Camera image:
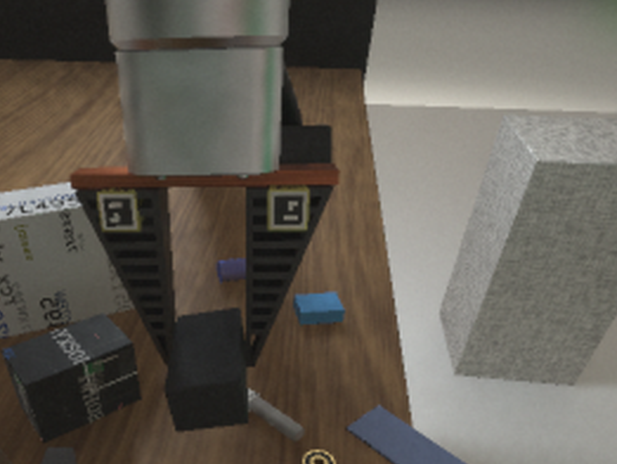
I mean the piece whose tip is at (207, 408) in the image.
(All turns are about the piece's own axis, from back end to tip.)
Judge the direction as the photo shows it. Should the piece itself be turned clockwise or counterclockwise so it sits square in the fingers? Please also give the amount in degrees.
Clockwise, 8°
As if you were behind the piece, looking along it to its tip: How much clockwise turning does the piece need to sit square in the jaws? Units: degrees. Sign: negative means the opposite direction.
-8
